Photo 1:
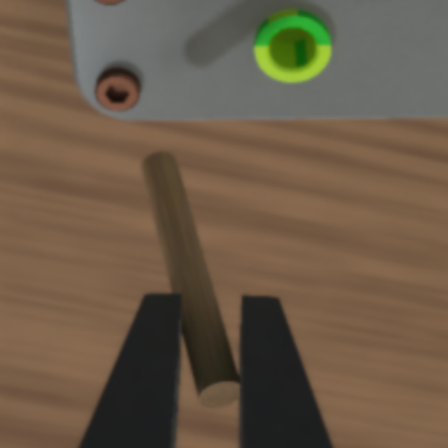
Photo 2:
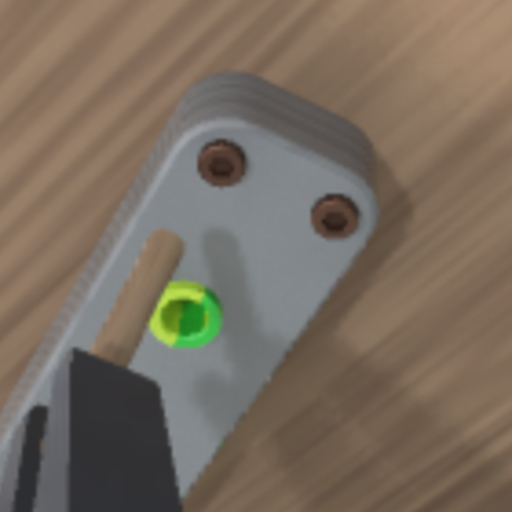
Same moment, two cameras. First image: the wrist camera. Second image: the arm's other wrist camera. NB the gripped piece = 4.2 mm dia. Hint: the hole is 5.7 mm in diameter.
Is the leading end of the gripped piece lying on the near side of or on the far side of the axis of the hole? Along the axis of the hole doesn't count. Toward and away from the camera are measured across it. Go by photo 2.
Near side
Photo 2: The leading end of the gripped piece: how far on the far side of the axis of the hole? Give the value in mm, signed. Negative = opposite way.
-18
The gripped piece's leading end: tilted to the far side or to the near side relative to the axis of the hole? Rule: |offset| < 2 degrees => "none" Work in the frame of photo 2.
Near side
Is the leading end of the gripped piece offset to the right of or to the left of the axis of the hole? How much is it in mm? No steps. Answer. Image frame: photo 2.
Left, 3 mm
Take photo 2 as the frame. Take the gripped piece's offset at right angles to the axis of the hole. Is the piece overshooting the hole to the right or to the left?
left
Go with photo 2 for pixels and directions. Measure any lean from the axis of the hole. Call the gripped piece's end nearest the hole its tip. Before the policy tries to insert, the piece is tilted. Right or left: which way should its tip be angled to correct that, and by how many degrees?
Left, 13 degrees
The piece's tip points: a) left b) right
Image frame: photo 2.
b
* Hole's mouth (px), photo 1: (292, 49)
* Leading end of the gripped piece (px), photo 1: (158, 165)
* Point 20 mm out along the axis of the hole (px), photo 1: (301, 147)
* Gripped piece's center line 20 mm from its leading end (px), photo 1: (195, 302)
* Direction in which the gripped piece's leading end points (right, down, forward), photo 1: [-0.24, -0.64, 0.73]
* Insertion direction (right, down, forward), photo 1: [0.00, -0.53, 0.85]
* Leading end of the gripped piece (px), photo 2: (167, 244)
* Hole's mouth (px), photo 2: (184, 318)
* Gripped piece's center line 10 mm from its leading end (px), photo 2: (135, 306)
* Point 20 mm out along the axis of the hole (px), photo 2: (170, 428)
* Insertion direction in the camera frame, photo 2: [0.08, -0.61, 0.79]
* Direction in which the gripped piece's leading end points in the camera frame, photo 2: [0.32, -0.68, 0.66]
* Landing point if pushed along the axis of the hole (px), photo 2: (174, 192)
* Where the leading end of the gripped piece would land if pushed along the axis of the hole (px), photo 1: (164, 115)
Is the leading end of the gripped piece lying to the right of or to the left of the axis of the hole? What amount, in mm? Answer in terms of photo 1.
Left, 15 mm
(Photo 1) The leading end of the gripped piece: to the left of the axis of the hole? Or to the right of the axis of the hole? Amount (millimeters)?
Left, 15 mm
